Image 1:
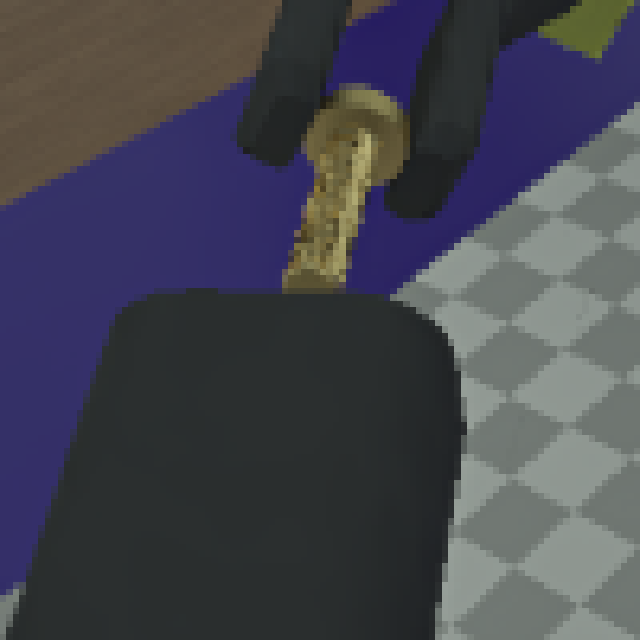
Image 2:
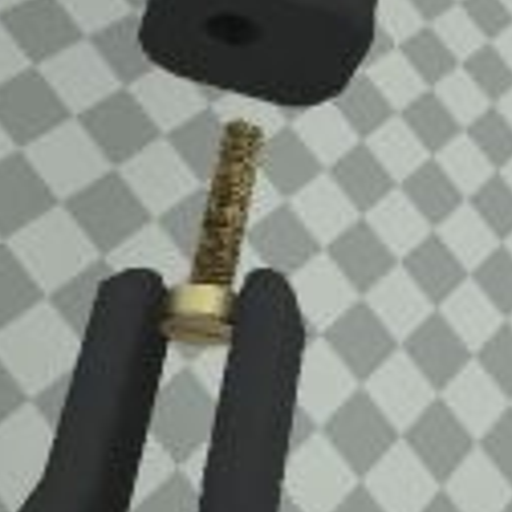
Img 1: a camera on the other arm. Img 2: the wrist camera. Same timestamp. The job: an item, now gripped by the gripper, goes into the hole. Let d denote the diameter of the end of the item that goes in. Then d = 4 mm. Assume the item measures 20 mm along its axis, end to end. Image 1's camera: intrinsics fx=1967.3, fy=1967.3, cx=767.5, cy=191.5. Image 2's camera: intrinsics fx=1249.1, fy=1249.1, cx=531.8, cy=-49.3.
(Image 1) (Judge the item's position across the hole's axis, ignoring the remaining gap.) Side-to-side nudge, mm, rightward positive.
2.7 mm
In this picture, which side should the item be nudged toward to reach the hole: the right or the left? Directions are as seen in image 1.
It should be nudged toward the right.
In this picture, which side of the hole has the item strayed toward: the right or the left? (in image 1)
It has strayed toward the left.
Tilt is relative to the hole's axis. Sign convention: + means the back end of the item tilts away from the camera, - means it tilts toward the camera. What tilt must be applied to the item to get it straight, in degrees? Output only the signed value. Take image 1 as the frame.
-7
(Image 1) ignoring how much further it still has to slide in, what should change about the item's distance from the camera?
make it closer
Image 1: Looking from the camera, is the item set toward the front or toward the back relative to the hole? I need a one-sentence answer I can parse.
It is set toward the back.
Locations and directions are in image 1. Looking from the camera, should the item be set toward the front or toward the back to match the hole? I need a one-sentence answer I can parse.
It should be set toward the front.
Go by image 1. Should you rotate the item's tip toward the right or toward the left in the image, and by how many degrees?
Toward the right, 2°
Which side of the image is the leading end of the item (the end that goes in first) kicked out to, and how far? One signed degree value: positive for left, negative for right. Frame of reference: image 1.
2°
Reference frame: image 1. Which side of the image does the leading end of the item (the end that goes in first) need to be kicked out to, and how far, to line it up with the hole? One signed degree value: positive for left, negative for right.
-2°
